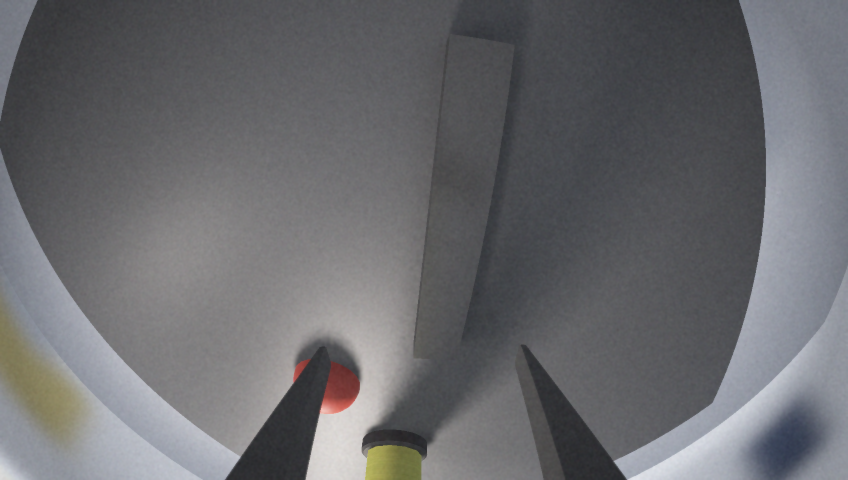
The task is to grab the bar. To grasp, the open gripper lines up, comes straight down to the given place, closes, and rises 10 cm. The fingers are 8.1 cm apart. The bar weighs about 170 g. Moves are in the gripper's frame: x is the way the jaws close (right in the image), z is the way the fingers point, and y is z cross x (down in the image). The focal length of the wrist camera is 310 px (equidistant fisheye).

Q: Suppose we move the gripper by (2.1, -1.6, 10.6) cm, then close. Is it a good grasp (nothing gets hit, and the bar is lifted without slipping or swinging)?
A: Yes.

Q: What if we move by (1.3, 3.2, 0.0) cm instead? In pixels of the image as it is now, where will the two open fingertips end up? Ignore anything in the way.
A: (366, 398) and (528, 393)

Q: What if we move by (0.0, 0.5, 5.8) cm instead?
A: (352, 287) and (491, 286)
